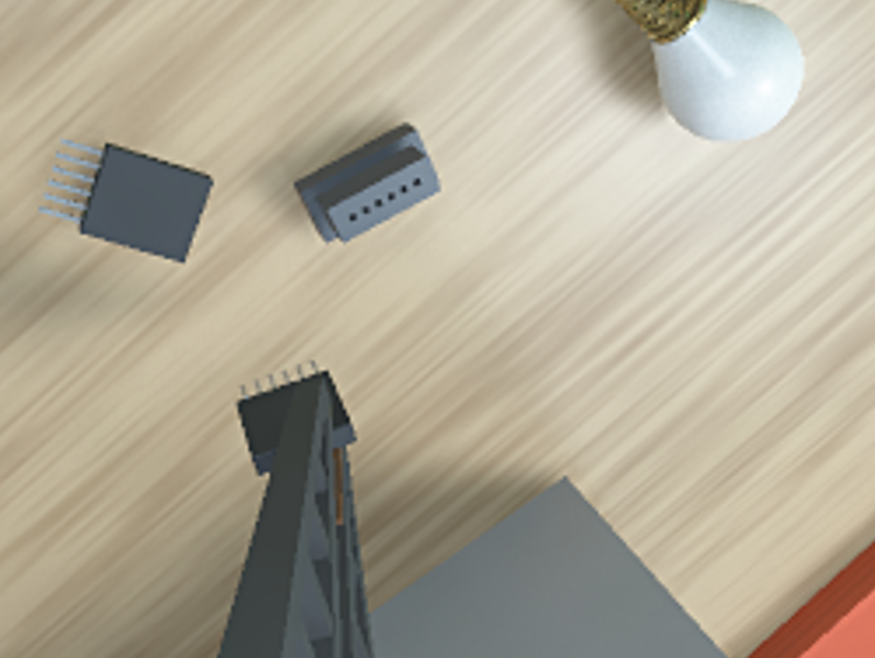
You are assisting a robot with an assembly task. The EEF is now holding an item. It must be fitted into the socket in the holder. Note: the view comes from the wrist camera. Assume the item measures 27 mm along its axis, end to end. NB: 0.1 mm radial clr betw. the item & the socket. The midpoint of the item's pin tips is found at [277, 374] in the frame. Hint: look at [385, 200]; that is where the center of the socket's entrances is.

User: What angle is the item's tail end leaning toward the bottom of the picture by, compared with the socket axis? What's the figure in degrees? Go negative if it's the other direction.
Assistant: 2
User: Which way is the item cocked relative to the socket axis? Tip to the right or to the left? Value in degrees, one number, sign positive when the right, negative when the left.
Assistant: 3
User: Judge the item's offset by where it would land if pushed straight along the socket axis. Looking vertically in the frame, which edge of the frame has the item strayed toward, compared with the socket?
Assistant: The bottom edge
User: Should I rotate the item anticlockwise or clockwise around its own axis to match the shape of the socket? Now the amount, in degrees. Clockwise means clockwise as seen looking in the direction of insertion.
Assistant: 8 degrees anticlockwise
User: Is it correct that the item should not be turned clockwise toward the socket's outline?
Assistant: Yes
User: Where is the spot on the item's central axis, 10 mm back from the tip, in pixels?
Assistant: [286, 400]
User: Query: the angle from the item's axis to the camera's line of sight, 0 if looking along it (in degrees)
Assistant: 27
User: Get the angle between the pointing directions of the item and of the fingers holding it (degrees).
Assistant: 11
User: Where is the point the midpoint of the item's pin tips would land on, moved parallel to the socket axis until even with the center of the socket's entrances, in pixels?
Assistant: [264, 351]
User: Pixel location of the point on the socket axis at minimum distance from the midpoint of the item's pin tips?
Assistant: [403, 217]
